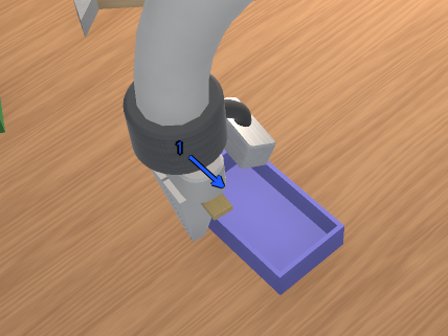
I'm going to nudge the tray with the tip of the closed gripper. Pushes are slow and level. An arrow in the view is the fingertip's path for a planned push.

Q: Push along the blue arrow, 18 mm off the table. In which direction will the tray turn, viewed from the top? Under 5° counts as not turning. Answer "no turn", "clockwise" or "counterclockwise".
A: no turn
